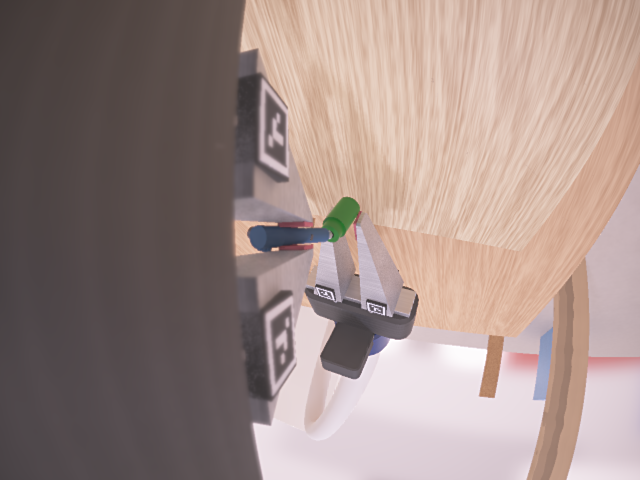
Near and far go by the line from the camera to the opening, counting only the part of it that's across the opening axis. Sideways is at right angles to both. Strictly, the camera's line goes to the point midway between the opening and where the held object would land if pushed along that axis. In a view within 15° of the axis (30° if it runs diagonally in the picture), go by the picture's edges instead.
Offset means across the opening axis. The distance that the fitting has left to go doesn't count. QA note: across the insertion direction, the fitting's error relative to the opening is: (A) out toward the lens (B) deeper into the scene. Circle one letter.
A

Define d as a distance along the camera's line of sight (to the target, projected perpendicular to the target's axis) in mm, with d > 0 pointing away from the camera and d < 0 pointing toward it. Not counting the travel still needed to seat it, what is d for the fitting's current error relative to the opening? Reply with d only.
-1.9

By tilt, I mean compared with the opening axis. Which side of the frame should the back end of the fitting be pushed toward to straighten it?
Right

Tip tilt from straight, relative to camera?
26° away from the camera.
